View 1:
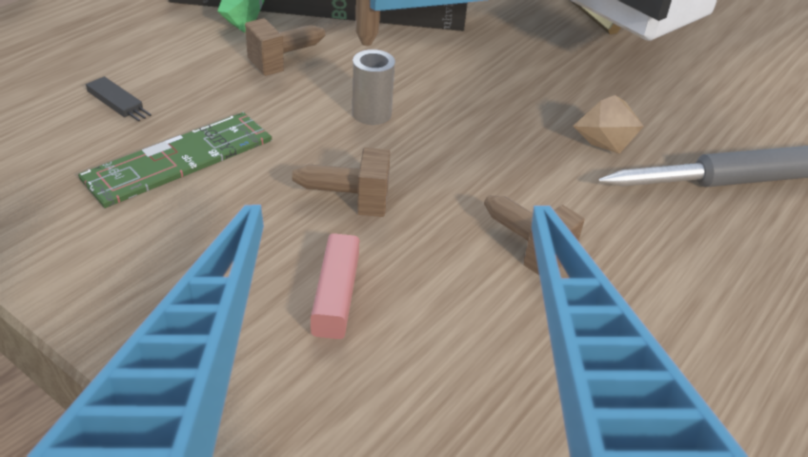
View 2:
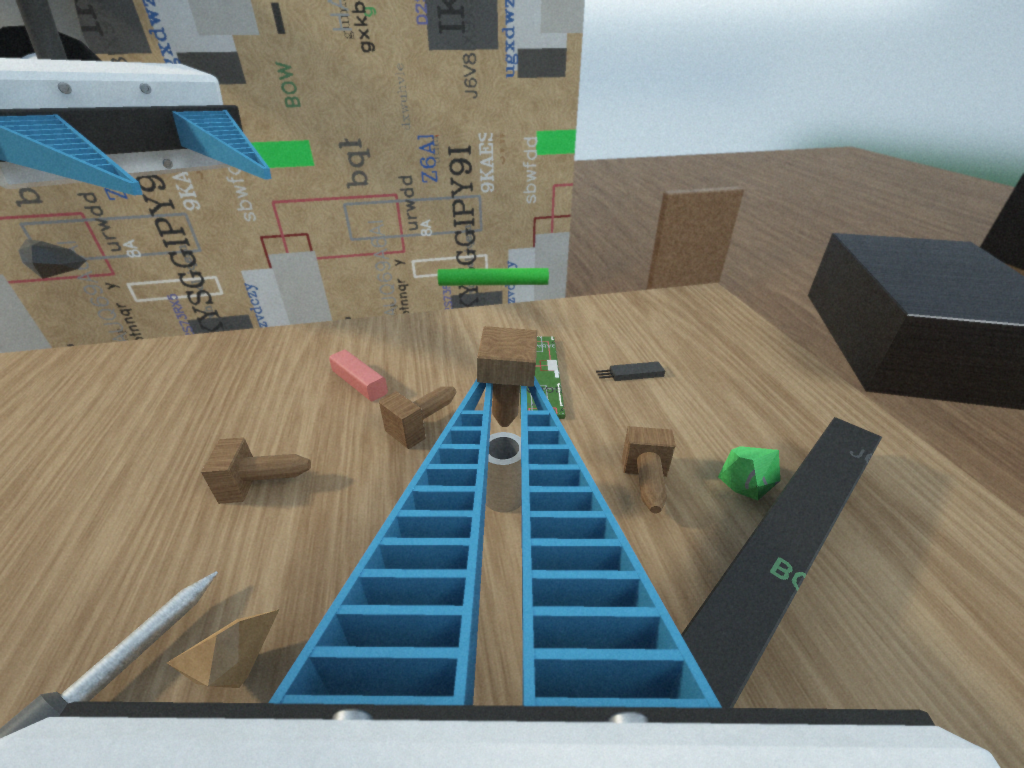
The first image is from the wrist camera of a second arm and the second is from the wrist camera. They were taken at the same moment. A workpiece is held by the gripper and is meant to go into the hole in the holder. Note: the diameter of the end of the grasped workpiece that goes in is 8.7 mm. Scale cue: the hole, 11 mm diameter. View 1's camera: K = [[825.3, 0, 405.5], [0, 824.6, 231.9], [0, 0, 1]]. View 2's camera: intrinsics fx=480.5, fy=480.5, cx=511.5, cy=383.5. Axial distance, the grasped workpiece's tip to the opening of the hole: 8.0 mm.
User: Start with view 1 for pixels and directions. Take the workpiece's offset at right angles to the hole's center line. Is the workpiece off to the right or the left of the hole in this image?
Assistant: The left

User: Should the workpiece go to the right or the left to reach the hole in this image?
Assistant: The right

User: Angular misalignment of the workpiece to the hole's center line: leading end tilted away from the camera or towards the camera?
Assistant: towards

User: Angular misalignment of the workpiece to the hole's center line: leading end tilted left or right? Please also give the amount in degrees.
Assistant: 0°

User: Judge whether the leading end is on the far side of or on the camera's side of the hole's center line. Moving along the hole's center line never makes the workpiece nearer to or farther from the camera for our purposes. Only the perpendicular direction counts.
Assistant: camera's side

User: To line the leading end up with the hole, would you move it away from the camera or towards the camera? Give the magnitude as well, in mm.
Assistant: away, 1.8 mm

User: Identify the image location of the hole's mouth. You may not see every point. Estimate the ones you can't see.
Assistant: (374, 60)

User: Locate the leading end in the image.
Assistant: (366, 43)

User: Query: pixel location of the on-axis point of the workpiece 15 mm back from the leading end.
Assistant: (368, 5)

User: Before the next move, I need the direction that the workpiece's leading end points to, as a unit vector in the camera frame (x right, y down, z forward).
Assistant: [-0.07, 0.78, 0.62]

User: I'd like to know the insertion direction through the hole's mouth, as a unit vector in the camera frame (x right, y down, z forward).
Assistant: [-0.06, 0.74, 0.67]

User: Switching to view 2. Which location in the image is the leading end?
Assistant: (504, 423)

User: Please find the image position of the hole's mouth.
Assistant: (503, 447)

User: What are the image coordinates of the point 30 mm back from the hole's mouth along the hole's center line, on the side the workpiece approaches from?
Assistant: (501, 376)

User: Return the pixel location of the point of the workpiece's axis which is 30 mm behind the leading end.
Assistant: (508, 350)

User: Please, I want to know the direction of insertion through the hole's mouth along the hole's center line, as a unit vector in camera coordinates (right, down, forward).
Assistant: [0.00, 0.81, 0.59]

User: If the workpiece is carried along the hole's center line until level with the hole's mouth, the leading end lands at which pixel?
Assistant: (504, 440)

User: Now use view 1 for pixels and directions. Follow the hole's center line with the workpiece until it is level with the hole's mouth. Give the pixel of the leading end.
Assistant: (365, 62)
